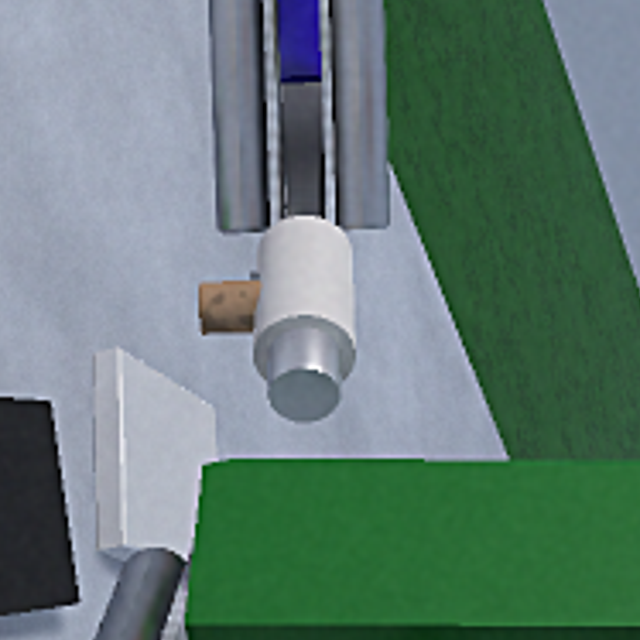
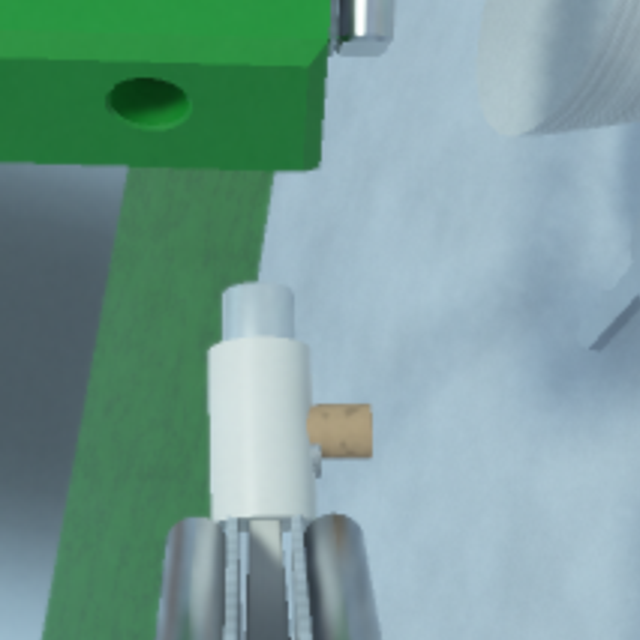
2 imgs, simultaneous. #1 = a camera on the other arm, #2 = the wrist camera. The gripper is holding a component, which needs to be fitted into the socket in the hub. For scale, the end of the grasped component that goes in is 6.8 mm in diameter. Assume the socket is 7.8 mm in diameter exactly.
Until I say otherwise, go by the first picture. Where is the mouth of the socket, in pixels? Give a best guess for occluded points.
(425, 507)
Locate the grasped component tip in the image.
(304, 395)
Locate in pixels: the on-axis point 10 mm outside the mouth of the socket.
(426, 410)
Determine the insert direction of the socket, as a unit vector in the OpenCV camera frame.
[-0.01, 0.75, -0.66]
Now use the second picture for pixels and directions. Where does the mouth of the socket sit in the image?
(148, 104)
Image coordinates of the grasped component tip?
(257, 292)
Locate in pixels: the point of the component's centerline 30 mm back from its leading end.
(267, 611)
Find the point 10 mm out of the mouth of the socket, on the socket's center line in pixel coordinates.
(140, 189)
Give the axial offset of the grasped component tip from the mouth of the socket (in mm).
16.8 mm
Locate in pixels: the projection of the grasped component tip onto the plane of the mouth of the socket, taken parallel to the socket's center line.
(264, 148)
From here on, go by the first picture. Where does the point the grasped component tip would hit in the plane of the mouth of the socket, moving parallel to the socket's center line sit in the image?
(292, 552)
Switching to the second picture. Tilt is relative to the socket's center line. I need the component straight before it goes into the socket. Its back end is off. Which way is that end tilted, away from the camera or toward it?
Away from the camera.
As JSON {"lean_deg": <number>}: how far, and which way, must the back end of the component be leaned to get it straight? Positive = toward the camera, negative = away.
{"lean_deg": 12}
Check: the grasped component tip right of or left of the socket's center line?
right
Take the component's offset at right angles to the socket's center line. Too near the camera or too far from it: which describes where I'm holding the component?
Too far from it.
